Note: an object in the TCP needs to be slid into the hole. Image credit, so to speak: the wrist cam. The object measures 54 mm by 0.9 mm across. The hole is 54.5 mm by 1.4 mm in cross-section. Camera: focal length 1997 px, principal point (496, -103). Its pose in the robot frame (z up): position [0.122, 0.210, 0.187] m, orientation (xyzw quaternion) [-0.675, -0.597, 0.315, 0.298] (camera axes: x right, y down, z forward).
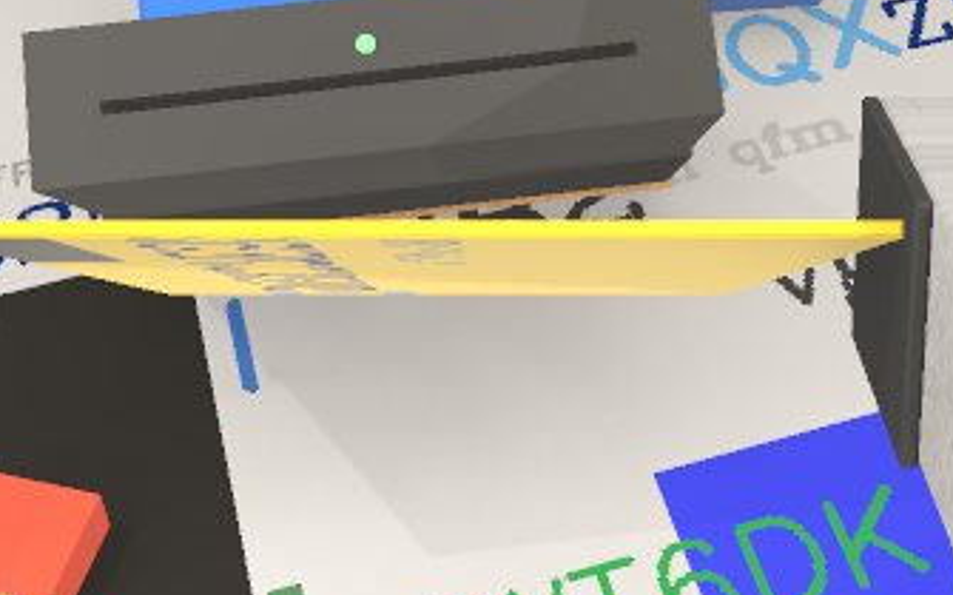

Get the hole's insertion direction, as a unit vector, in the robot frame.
[-0.62, 0.00, -0.78]
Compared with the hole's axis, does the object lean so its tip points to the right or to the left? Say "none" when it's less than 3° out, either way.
none
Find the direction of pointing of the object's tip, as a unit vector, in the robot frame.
[-0.62, 0.00, -0.79]
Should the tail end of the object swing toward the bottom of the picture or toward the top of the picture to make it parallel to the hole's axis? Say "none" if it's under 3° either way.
none
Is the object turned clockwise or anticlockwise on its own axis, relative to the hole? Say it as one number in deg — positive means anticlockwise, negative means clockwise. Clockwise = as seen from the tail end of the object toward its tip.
-6
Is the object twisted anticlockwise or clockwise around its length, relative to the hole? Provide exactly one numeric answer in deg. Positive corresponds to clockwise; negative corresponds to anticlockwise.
+6
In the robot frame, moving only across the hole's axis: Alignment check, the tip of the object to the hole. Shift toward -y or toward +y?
-y
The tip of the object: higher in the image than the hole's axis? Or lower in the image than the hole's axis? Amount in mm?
21.1 mm lower
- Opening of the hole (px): (369, 78)
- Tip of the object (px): (448, 289)
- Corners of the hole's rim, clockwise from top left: (108, 100), (626, 42), (628, 56), (109, 114)
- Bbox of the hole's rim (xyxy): [108, 42, 628, 114]
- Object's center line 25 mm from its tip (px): (441, 278)
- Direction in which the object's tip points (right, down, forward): [0.00, 0.23, 0.97]
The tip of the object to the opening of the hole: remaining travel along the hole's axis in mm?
Unclear from nearly end-on: roughly 0 to 20 mm. A look from the side would settle it.
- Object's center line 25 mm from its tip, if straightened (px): (441, 279)
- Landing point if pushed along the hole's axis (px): (449, 290)
